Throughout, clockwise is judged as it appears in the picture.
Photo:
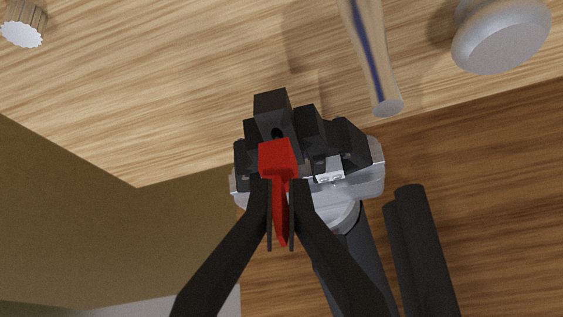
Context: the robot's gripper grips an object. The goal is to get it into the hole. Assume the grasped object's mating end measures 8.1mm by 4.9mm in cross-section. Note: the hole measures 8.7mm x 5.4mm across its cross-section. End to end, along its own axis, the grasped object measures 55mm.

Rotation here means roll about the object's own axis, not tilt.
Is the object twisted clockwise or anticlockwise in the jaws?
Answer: anticlockwise
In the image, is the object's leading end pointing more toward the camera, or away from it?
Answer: away
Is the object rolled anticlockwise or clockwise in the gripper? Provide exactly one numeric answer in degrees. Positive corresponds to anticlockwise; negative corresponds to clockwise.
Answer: 15
